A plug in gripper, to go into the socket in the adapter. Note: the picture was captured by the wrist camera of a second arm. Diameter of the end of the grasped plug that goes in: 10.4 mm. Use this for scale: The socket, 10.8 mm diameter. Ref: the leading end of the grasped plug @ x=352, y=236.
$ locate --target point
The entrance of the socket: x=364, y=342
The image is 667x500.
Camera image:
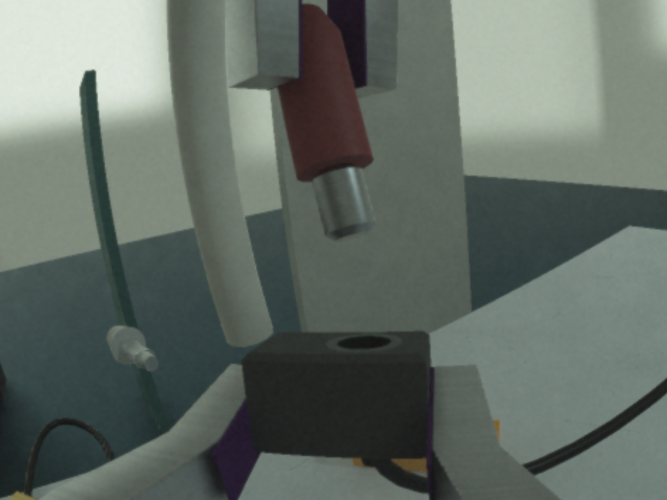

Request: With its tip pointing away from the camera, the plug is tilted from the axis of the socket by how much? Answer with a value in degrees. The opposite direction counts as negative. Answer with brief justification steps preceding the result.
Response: If it were straight, the plug would be seen about 88° from end-on
It's seen about 96° from end-on
Its rear end leans 96 - 88 = 8° further from the camera, so its tip points nearer to the camera
Final answer: -8
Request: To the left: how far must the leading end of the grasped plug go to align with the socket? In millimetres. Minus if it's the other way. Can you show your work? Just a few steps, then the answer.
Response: Tip at x=352, y=236, socket at x=364, y=342
Gap along the axis ≈ 20.8 mm
Pushed straight in, it lands at x=358, y=341
Its miss has a component of 5.3 px to the left
Scale that way ≈ 5.07 px/mm
Offset = 5.3 / 5.07 = 1.0 mm
Final answer: -1.0
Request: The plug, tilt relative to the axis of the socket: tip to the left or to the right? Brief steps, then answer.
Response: Tip at x=352, y=236
30 mm back along its center line: x=318, y=97
If it were straight, that would be at x=348, y=86
The difference has a component of 31.0 px to the left
At about 4.85 px/mm, that's 31.0 / 4.85 = 6.4 mm
Its rear end leans asin(6.4 / 30) = 12° that way, so its tip points to the right
Final answer: right
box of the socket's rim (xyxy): [336, 336, 391, 349]
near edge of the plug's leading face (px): x=351, y=234
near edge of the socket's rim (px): x=364, y=349
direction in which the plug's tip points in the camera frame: [0.28, 0.95, -0.15]
